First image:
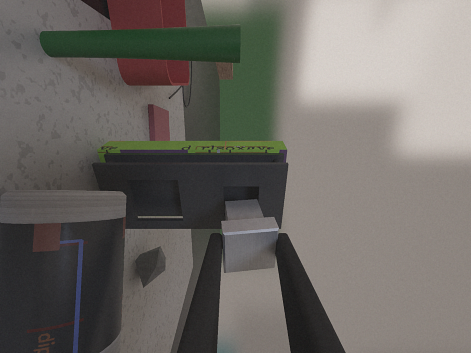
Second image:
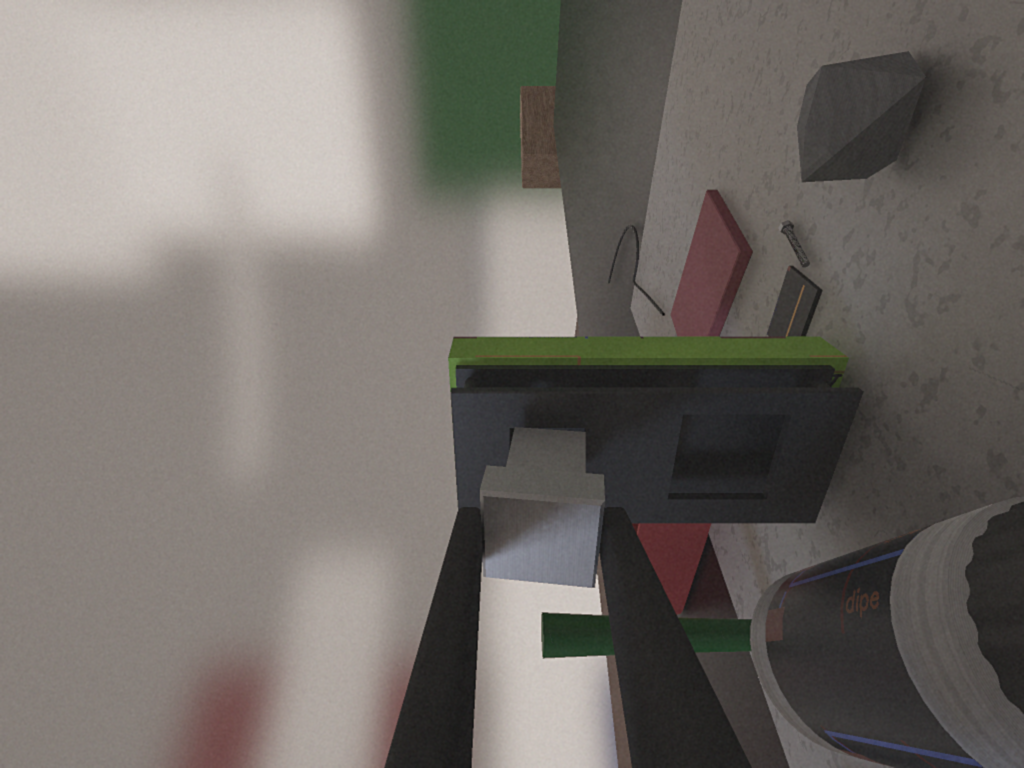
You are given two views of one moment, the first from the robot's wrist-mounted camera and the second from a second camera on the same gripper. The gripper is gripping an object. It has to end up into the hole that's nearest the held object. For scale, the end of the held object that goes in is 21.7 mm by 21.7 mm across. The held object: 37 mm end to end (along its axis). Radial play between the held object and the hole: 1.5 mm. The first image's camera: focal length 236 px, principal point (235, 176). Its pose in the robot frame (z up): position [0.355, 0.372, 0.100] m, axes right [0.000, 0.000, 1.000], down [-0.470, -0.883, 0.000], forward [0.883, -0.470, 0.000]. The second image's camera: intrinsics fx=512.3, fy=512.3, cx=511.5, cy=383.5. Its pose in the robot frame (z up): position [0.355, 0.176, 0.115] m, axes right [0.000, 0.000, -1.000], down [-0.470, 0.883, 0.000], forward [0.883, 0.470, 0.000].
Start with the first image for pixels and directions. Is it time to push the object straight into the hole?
Not yet. Tilt the object's back end 7 degrees left, pivoting on its tip. Move the object 5.3 mm towards the camera. Then slide it straight in.

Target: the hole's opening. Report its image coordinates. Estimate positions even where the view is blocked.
(241, 201)

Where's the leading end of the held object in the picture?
(240, 213)

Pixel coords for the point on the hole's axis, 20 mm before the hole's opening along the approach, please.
(241, 219)

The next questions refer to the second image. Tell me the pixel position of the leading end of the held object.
(548, 457)

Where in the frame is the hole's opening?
(546, 458)

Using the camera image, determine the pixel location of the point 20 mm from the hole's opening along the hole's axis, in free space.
(550, 499)

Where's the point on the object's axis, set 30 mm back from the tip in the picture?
(541, 524)

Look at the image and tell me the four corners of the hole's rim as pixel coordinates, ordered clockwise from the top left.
(509, 427), (586, 427), (581, 488), (509, 488)

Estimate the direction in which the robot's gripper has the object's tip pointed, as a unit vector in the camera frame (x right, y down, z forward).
[0.13, -0.47, 0.87]

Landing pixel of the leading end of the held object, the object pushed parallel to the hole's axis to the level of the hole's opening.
(547, 445)

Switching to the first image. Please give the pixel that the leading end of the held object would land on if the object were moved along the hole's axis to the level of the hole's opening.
(240, 207)
